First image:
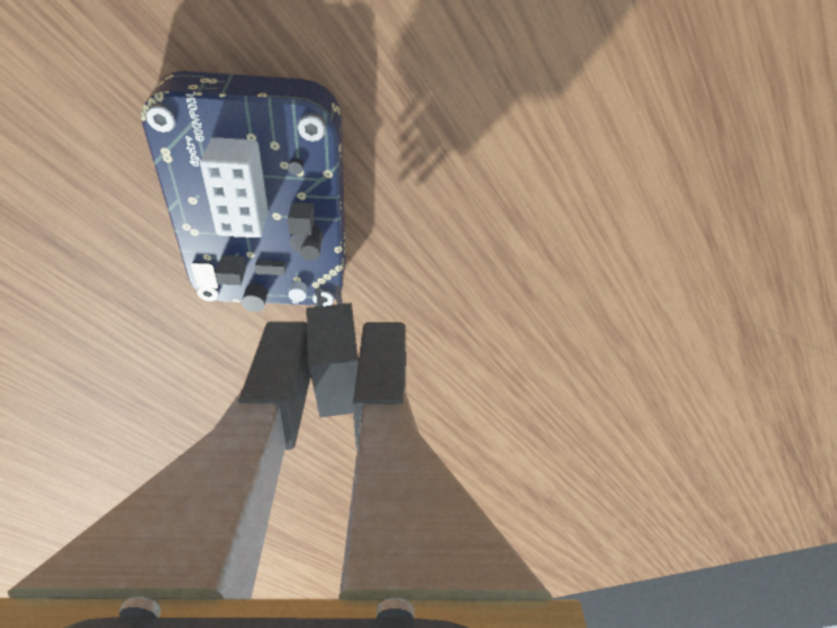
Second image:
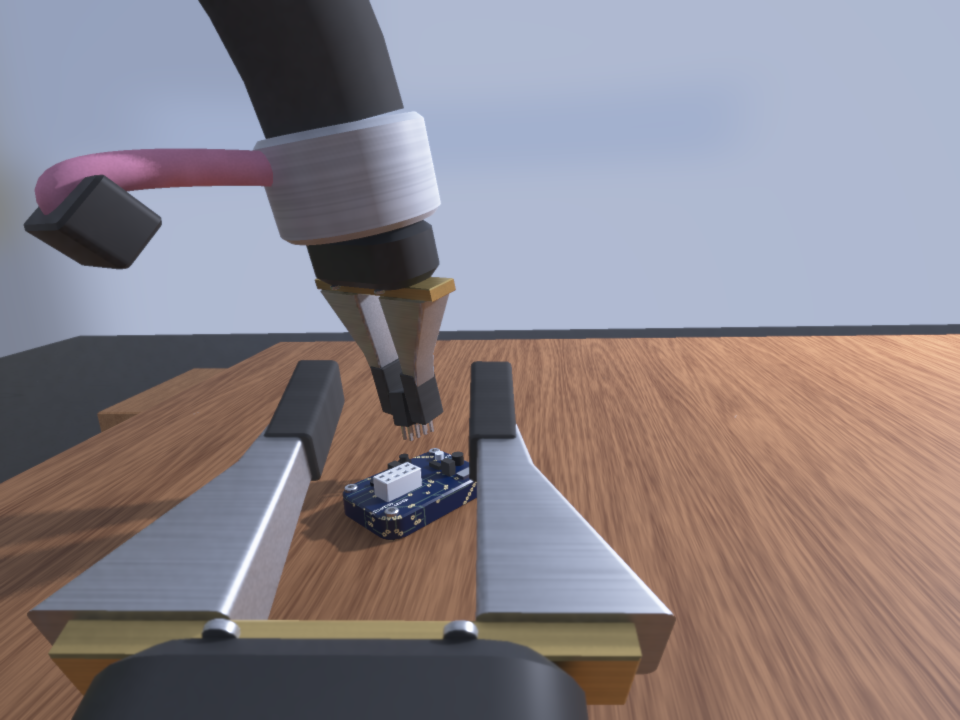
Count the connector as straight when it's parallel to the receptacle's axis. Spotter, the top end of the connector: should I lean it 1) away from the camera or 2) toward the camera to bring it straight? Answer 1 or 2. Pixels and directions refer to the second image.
2
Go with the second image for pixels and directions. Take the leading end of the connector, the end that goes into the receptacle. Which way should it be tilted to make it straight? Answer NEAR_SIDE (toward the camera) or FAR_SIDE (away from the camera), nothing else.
FAR_SIDE
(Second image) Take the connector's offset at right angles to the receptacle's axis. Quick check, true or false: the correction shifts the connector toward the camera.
True
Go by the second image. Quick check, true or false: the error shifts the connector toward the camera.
False
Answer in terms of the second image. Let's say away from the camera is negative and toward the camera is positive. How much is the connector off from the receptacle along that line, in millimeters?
-36.1 mm
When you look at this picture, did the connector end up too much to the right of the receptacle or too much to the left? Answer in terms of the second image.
right
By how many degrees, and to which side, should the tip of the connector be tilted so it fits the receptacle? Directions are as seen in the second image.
6° to the left
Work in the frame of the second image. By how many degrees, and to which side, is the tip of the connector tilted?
6° to the right
